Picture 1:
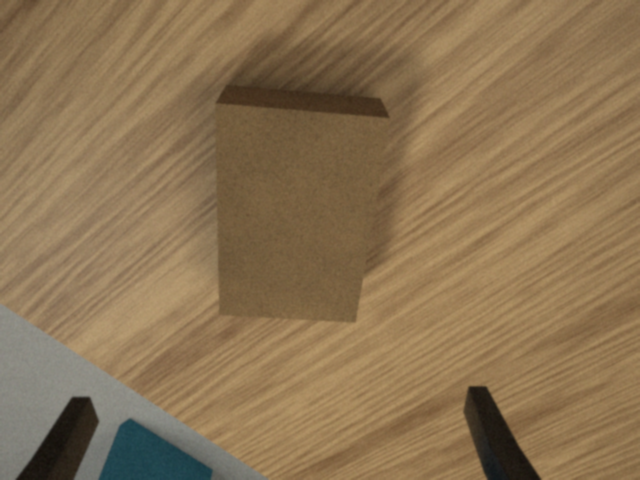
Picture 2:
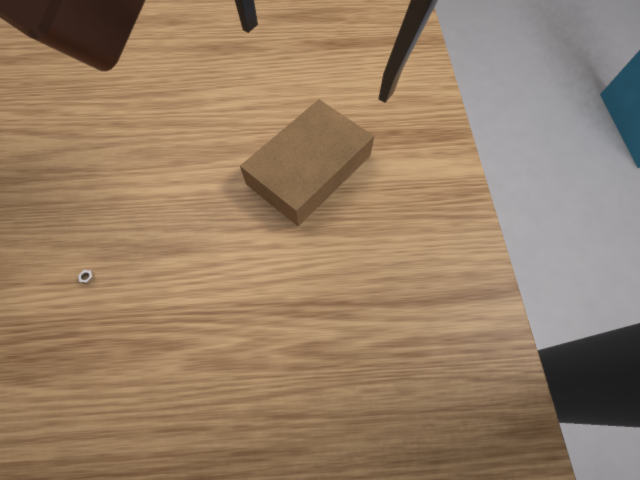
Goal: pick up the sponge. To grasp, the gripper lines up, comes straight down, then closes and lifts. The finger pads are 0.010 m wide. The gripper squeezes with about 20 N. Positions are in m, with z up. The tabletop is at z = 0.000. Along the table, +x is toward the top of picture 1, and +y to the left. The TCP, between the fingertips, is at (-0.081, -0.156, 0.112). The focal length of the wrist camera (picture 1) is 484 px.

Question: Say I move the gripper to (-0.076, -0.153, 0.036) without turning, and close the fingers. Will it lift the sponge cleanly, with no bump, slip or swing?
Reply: No

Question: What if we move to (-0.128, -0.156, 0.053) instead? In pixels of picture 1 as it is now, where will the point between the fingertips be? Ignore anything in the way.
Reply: (292, 367)

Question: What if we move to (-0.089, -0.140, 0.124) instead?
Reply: (216, 465)
